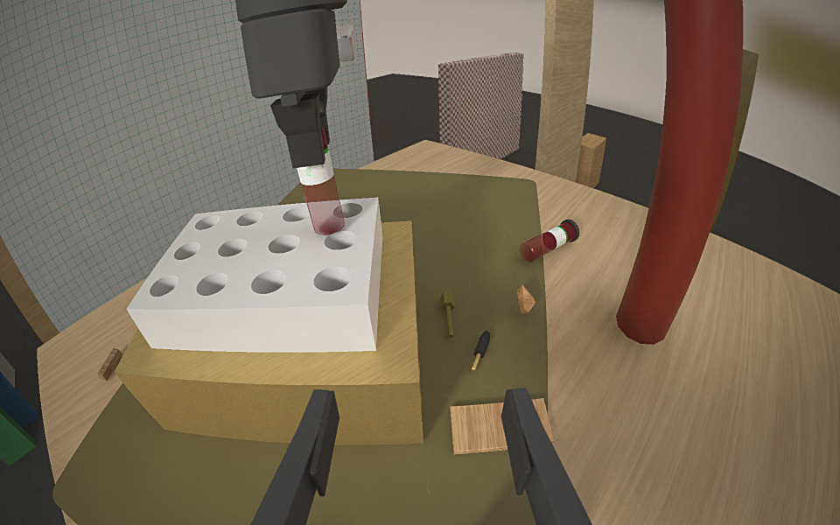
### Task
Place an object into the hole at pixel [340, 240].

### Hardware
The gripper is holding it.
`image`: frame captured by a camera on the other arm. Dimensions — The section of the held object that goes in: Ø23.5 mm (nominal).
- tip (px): (329,227)
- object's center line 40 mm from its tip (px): (317,178)
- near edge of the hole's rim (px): (342,249)
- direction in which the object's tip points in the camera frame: [0.10, 0.80, 0.60]
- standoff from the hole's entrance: 2 mm
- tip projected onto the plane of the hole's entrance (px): (330,229)
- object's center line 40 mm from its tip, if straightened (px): (320,178)

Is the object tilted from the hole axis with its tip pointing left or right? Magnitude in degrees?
right, 3°

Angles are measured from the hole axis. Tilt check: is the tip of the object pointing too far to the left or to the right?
right

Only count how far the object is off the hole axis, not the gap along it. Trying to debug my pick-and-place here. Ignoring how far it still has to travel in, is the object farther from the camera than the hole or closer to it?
Farther

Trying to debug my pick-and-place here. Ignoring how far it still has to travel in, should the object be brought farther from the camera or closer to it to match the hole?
Closer
